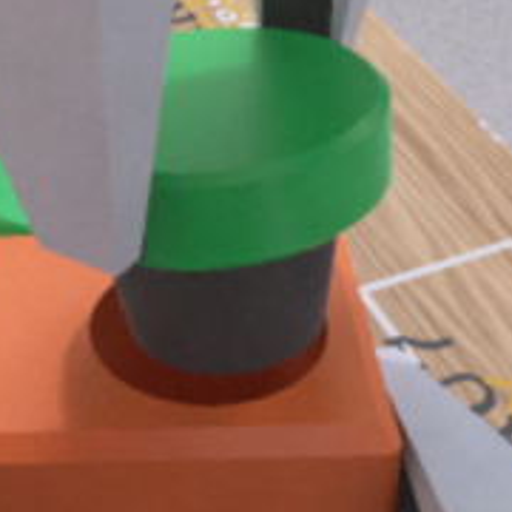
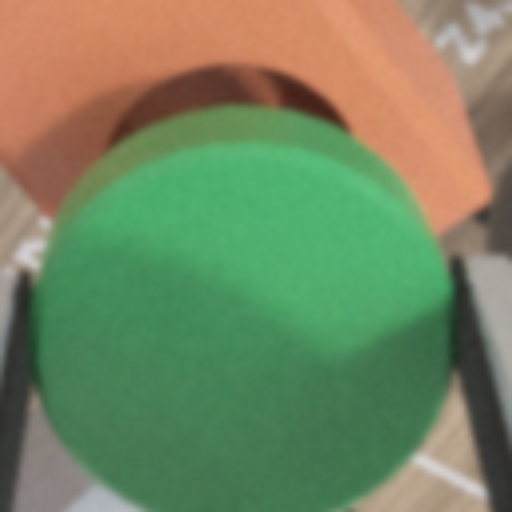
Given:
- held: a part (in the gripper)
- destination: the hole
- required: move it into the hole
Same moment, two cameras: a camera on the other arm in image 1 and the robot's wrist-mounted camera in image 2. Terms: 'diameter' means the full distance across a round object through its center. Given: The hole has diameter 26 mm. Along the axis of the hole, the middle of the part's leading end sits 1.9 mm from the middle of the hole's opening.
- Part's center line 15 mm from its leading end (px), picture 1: (215, 191)
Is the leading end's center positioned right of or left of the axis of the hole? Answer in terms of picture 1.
Right
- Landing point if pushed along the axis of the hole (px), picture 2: (237, 202)
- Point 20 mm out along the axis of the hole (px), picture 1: (206, 165)
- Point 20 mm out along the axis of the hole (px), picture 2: (235, 297)
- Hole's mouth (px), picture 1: (207, 323)
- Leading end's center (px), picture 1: (226, 313)
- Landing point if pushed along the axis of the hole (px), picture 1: (226, 327)
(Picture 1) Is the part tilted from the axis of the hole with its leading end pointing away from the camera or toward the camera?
Toward
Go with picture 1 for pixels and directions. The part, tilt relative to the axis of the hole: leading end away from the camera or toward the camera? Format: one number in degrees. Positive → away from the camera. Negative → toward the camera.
-3
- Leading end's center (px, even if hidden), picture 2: (237, 212)
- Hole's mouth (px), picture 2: (232, 183)
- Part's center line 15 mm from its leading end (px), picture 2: (240, 285)
